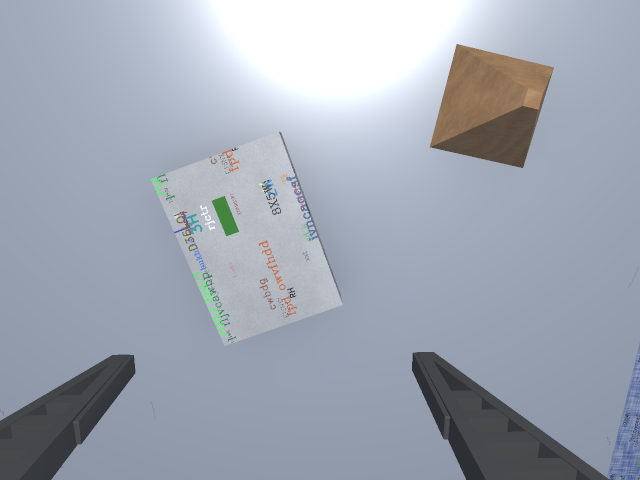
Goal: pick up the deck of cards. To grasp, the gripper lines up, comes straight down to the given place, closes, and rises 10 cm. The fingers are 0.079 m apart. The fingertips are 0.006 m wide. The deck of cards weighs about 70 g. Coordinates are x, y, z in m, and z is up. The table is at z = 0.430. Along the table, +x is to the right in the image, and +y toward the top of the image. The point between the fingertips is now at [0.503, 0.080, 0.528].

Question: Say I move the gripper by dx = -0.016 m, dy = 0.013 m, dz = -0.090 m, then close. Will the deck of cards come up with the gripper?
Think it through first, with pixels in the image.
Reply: Open fingertips: [171, 246] and [336, 245]
Their height above the table: 0.008 m
Way in: clear.
The fingers overlap it by 0.009 m from their tips.
Width at the pads: 0.065 m
Once gripped, the pads press on it about 20° from head-on.
Weight: about 70 g
Center of mass: [252, 240], 0.003 m horizontally from the middle of where it's gripped
The pads can hold that.
Answer: Yes.

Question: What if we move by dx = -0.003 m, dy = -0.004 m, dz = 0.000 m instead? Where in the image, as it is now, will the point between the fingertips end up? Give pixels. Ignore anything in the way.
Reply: [265, 376]

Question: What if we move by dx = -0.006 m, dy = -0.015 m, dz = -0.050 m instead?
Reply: [269, 336]
